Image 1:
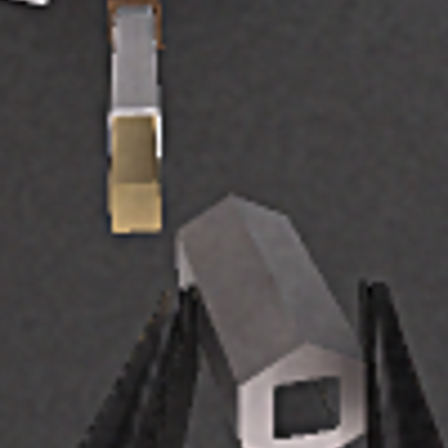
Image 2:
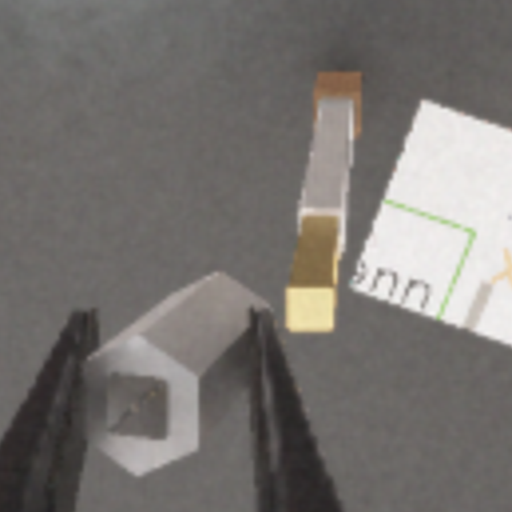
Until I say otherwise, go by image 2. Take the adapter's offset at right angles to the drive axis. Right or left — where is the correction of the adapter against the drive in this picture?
Right
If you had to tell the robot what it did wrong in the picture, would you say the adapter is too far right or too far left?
I'd say it's too far left.
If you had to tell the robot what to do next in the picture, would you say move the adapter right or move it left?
I'd say move it right.
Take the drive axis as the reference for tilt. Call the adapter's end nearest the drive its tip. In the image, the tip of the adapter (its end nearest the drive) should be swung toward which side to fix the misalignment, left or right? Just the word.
left
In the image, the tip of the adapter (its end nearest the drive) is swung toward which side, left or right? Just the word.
right
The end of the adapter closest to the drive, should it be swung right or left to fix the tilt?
It should be swung left.
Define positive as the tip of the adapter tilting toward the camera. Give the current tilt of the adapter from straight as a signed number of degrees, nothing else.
-6
